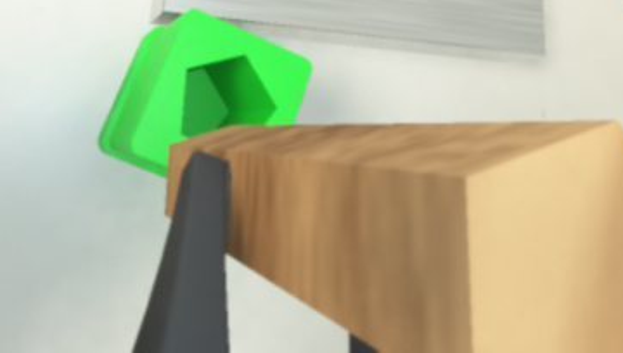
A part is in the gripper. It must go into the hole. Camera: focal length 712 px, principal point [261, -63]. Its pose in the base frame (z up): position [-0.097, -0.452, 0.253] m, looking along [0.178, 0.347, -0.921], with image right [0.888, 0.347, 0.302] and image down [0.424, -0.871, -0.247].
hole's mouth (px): [226, 104]
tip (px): [211, 180]
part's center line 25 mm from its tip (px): [244, 189]
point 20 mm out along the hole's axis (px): [248, 101]
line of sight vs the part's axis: 14°
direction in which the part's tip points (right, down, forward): [-0.30, 0.25, 0.92]
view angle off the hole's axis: 15°
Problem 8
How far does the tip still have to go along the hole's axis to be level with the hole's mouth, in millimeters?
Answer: Can't tell exactly when looking along the axis: about 14 to 34 mm. A side view would help.
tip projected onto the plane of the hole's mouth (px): [185, 172]
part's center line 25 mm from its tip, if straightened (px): [244, 189]
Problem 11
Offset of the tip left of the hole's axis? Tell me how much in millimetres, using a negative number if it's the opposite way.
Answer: 10.4
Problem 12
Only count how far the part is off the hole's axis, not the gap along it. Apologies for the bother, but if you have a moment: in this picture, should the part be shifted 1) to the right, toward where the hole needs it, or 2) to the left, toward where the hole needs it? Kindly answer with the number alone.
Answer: 1
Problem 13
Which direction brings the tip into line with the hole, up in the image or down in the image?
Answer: up
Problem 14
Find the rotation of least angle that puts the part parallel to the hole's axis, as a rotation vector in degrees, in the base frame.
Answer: [0, 0, 0]
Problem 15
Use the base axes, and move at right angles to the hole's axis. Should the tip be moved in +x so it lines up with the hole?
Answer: yes
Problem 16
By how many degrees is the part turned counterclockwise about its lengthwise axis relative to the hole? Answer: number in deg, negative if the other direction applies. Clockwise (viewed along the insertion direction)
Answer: 1
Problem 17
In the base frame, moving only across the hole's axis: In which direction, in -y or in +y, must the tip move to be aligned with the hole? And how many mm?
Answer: +y, 19.5 mm
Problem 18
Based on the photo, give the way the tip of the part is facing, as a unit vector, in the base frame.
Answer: [0.00, 0.00, -1.00]
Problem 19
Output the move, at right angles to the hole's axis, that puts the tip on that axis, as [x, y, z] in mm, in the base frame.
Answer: [3.5, 19.5, 0.0]
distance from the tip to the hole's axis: 19.8 mm
